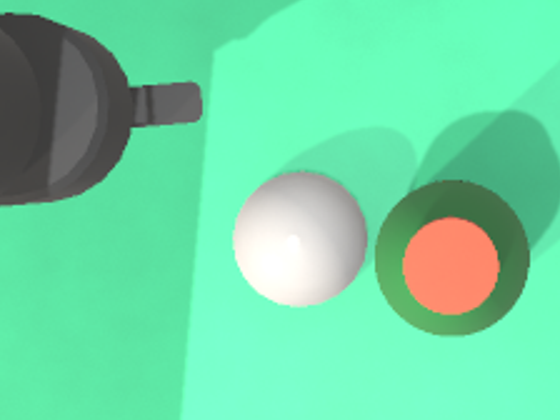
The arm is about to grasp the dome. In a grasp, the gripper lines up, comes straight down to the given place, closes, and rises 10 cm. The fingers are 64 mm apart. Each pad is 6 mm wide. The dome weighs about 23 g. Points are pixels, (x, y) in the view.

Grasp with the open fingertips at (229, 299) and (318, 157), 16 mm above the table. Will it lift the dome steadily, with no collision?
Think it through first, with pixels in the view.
Way in: clear.
The fingers overlap it by 9 mm from their tips.
They meet a corner or a slope.
That's too steep for friction to hold.
Answer: No.
